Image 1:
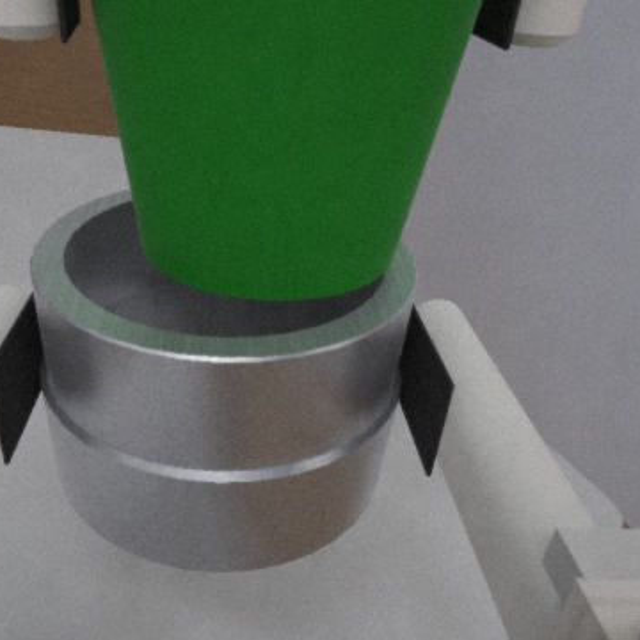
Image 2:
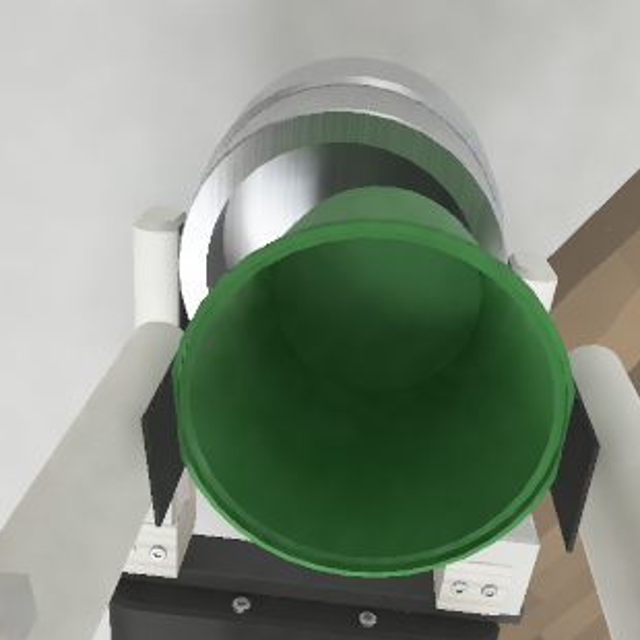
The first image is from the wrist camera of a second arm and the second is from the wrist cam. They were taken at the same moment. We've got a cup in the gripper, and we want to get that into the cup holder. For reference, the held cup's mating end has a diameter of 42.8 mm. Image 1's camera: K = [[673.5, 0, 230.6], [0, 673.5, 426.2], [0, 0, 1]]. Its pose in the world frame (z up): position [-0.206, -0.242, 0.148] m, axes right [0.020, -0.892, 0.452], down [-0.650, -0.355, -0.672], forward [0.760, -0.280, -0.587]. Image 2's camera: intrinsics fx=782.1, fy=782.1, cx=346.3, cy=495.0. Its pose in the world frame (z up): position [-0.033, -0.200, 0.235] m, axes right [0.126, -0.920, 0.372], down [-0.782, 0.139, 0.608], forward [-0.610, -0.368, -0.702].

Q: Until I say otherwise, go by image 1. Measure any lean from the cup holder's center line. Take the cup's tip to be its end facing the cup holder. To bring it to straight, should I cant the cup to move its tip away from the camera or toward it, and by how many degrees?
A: Tip away from the camera, 1.9°

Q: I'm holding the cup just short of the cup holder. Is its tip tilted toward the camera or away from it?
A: Toward the camera.
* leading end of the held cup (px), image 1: (267, 240)
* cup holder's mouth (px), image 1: (225, 250)
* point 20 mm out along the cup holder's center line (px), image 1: (228, 129)
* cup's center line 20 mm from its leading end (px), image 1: (275, 116)
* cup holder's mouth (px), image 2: (342, 288)
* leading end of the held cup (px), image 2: (377, 297)
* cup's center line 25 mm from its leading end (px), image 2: (373, 352)
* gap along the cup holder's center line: 2.1 mm
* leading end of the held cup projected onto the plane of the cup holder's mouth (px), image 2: (377, 293)
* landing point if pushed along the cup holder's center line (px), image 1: (266, 252)

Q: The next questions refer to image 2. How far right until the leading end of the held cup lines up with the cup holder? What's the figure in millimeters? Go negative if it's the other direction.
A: -7.2

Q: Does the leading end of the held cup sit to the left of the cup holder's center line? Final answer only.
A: no
